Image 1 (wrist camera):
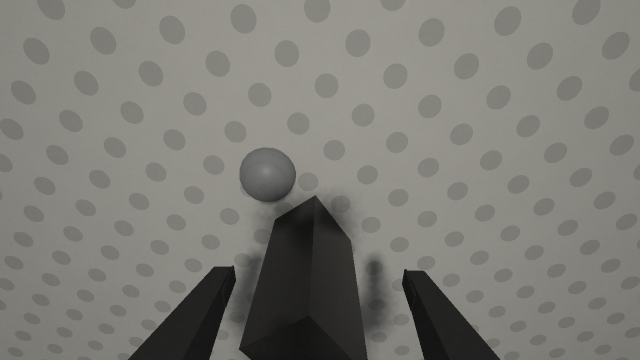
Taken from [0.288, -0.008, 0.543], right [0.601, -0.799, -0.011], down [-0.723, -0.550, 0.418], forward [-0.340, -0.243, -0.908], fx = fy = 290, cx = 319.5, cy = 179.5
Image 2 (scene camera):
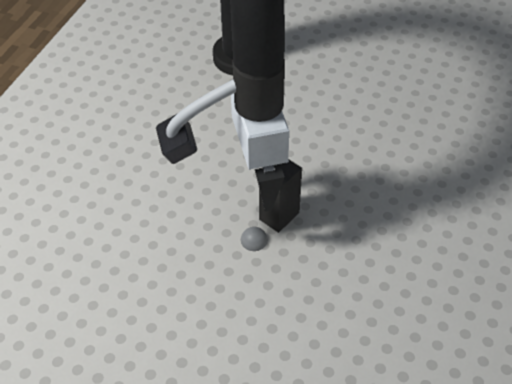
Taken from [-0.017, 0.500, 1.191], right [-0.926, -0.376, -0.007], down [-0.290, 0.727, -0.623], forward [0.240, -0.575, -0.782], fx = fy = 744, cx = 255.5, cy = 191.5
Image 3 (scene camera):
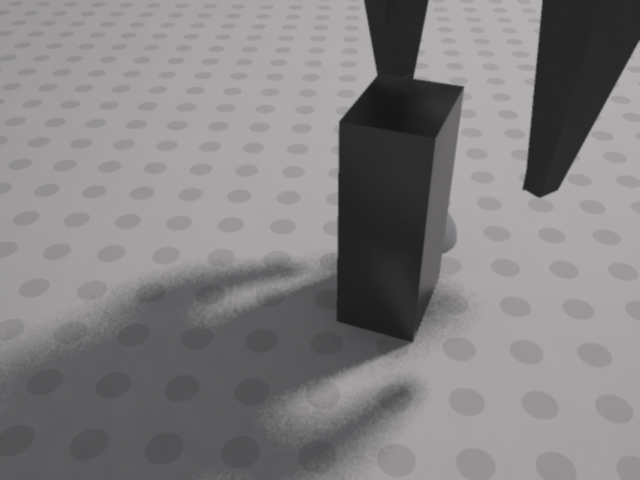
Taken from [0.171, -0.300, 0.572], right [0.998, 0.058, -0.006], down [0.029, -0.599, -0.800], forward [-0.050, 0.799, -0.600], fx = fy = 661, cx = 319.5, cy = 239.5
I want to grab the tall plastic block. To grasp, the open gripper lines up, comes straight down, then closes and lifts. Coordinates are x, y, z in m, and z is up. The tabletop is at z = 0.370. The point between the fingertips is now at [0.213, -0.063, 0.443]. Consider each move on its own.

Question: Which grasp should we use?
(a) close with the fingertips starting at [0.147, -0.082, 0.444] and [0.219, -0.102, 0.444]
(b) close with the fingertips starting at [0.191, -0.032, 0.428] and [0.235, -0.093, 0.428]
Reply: (a)

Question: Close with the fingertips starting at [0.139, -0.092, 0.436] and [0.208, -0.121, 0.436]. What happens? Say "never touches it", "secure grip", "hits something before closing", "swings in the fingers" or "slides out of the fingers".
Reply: never touches it

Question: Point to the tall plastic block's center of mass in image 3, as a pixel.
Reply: [396, 211]

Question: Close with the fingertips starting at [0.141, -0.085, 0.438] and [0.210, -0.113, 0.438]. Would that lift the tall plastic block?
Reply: Yes

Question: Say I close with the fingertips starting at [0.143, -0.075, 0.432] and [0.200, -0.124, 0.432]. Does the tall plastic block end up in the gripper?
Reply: No

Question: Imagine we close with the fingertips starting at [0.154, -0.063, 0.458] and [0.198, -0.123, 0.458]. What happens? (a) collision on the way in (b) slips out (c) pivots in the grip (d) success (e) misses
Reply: b

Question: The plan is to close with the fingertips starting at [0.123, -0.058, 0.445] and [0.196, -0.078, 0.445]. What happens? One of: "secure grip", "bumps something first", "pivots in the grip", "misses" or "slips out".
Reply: bumps something first

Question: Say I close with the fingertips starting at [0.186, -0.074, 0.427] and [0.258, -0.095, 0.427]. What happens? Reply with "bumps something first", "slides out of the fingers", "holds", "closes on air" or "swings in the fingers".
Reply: bumps something first

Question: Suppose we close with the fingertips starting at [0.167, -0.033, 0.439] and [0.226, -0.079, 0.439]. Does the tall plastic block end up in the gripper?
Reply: Yes

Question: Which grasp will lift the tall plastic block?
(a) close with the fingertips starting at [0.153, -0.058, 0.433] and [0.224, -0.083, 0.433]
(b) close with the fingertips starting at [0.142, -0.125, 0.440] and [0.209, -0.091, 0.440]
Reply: (a)

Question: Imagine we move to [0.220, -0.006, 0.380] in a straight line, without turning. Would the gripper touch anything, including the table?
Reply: No
